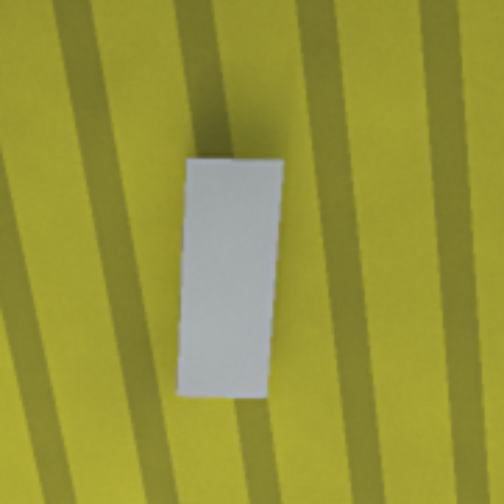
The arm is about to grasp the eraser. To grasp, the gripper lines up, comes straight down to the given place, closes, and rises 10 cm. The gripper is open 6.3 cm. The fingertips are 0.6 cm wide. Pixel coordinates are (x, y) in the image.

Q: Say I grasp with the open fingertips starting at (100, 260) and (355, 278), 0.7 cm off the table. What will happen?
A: It's held firmly, and lifts cleanly.
